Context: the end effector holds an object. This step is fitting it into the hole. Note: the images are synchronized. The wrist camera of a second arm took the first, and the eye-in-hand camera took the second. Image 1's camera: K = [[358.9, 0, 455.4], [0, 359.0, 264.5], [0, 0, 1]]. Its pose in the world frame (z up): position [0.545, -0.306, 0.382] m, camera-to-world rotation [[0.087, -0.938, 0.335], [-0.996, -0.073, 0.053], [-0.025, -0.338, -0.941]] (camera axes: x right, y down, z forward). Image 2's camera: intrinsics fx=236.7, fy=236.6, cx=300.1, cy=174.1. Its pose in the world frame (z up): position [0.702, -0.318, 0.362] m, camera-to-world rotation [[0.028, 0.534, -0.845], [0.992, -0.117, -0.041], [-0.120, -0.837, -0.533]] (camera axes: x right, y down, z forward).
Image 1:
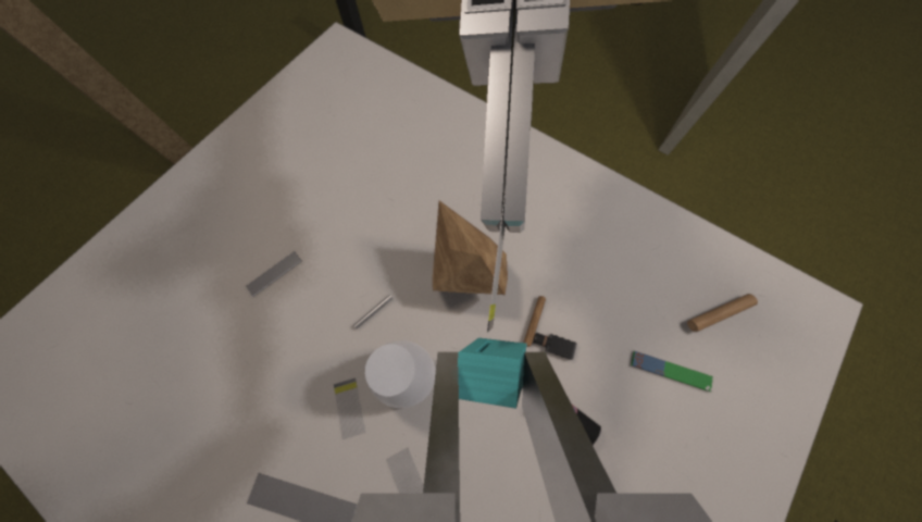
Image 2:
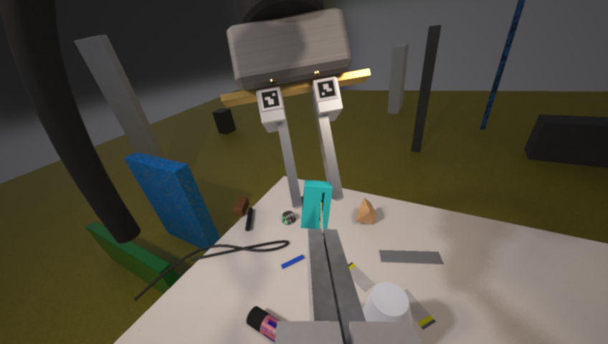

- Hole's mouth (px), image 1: (484, 346)
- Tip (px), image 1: (490, 329)
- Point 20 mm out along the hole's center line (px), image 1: (488, 294)
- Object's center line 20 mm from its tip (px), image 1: (496, 278)
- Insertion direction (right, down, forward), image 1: [-0.08, 1.00, -0.04]
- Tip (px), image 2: (320, 214)
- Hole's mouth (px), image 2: (322, 207)
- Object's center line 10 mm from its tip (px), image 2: (320, 220)
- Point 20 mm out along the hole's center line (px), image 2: (324, 219)
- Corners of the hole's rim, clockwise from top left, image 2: (322, 192), (325, 193), (321, 222), (319, 222)
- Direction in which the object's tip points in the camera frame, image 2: [0.06, -0.30, 0.95]
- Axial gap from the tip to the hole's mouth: 6.1 mm
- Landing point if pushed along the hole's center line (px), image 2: (320, 210)
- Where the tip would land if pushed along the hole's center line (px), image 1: (489, 345)
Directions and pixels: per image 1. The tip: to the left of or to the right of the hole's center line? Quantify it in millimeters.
1.7 mm right
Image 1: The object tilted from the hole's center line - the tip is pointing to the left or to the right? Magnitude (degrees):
3 degrees left
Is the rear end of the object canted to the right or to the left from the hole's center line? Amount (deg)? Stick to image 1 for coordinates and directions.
3 degrees right
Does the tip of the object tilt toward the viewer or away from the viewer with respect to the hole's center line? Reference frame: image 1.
Toward
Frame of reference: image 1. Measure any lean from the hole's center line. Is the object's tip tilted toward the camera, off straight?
Yes.
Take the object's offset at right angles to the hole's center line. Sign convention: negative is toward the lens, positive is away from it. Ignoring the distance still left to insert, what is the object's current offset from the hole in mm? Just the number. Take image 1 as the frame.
2.3
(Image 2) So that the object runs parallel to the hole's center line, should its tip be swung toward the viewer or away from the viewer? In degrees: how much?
2 degrees away
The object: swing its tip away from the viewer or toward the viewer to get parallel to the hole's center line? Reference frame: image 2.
Away
